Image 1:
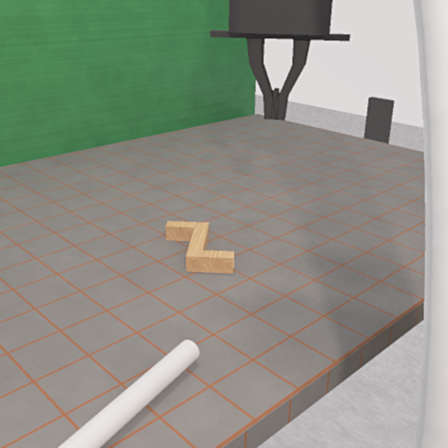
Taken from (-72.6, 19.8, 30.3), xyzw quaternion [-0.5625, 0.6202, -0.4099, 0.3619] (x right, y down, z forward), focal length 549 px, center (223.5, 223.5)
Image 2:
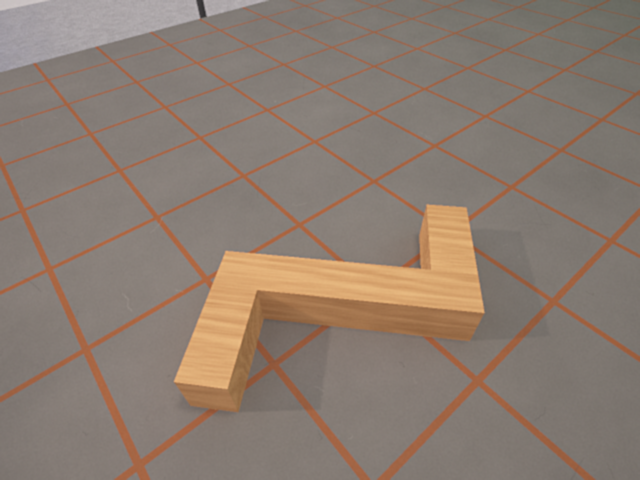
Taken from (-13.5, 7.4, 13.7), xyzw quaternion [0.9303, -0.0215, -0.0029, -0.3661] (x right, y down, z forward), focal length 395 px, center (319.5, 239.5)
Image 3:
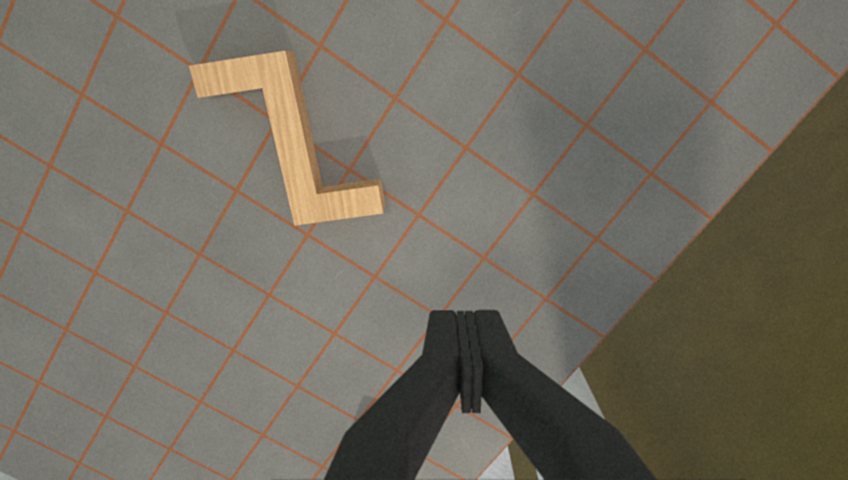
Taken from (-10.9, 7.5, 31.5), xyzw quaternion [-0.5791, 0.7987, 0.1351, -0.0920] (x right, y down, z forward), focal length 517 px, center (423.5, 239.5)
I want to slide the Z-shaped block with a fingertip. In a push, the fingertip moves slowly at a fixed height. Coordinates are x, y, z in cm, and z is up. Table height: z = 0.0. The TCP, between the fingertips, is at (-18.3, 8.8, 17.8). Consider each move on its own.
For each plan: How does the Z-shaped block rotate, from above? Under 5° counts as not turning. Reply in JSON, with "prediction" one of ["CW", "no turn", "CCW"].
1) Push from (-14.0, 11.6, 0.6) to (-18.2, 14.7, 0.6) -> {"prediction": "CW"}
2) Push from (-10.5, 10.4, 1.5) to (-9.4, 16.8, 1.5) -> {"prediction": "CCW"}
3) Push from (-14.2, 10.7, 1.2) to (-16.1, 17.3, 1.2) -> {"prediction": "CW"}
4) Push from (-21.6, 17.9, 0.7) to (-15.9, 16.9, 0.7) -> {"prediction": "no turn"}
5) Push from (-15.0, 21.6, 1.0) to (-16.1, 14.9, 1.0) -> {"prediction": "CCW"}
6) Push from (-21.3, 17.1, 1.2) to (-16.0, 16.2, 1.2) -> {"prediction": "no turn"}
